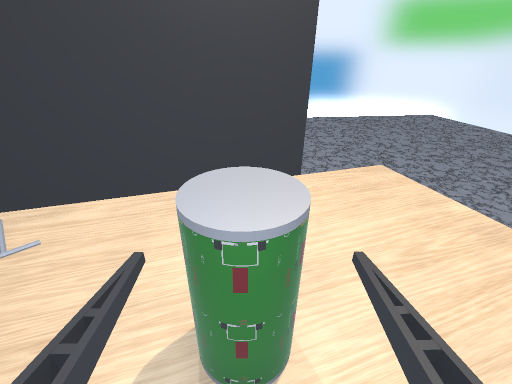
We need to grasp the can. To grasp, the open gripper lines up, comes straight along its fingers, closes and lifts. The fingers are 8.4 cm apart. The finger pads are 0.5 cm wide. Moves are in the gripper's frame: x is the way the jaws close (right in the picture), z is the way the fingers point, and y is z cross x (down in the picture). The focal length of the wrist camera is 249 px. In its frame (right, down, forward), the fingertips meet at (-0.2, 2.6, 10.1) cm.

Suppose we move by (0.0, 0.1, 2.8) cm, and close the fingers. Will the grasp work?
Yes.

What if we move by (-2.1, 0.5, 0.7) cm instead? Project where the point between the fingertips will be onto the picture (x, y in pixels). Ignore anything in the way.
(201, 253)

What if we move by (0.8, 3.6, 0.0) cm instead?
(267, 314)

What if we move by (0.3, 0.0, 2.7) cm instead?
(254, 219)

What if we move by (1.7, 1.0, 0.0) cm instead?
(289, 273)

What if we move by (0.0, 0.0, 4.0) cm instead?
(249, 205)

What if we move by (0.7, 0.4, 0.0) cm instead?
(265, 264)

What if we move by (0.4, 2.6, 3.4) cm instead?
(256, 250)
